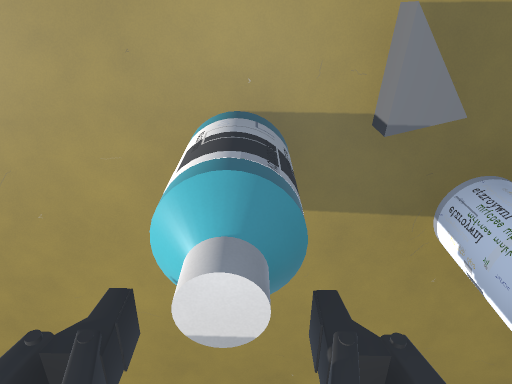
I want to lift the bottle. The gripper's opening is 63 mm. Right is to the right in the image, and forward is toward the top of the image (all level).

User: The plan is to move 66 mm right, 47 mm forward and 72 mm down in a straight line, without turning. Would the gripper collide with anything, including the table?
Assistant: Yes
